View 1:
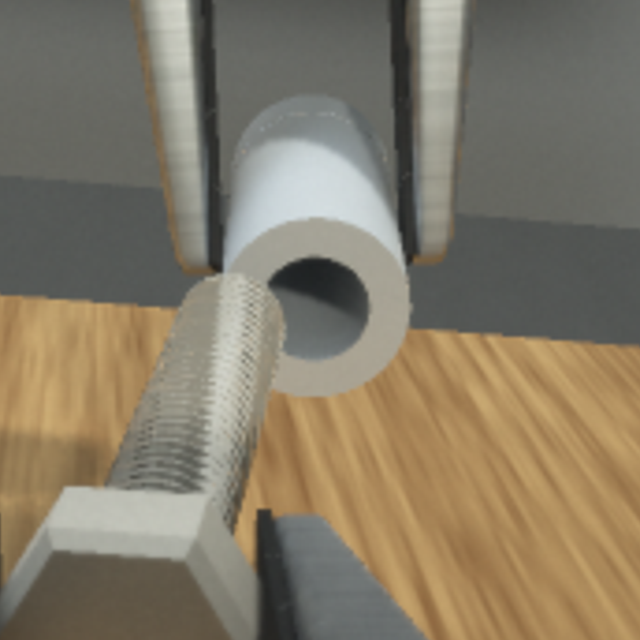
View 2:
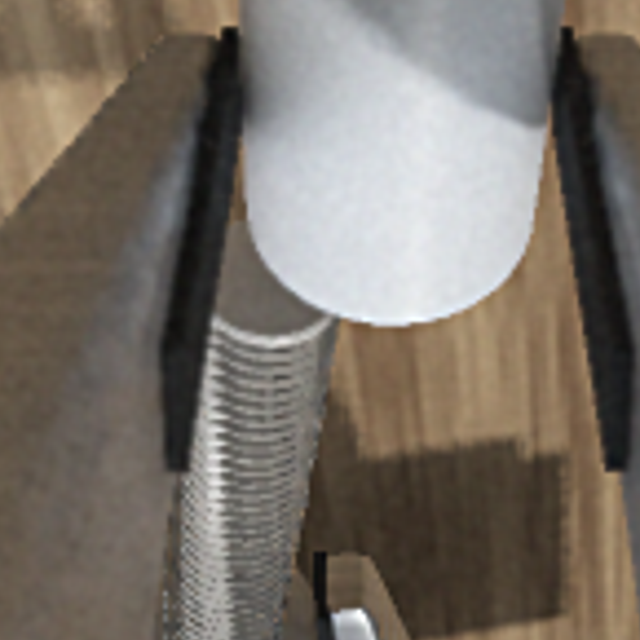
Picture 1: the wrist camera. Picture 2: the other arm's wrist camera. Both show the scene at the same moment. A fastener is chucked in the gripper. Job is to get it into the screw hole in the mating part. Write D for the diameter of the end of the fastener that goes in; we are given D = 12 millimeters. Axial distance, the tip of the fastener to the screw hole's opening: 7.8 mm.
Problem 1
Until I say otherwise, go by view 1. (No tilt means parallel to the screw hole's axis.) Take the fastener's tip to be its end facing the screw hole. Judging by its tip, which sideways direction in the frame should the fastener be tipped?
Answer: Left
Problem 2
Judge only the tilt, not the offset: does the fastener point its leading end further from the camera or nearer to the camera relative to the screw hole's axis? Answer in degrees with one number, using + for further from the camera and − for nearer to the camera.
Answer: 1
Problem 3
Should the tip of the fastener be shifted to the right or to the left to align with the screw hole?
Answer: right
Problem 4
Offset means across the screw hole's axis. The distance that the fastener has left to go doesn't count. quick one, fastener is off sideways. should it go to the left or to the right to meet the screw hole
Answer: to the right
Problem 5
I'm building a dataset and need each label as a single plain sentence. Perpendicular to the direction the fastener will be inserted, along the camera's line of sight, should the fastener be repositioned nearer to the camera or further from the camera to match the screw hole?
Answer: It should be repositioned further from the camera.
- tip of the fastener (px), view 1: x=231, y=324
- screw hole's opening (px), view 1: x=314, y=309
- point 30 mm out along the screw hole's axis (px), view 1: x=318, y=421
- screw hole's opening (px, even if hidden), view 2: x=390, y=200
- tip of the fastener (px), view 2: x=269, y=275
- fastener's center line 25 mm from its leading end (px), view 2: x=247, y=440
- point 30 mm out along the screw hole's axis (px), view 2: x=379, y=404
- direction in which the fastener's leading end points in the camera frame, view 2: [0.12, -0.64, -0.76]
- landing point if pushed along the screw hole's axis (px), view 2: x=268, y=216
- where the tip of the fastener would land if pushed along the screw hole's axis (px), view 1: x=233, y=298
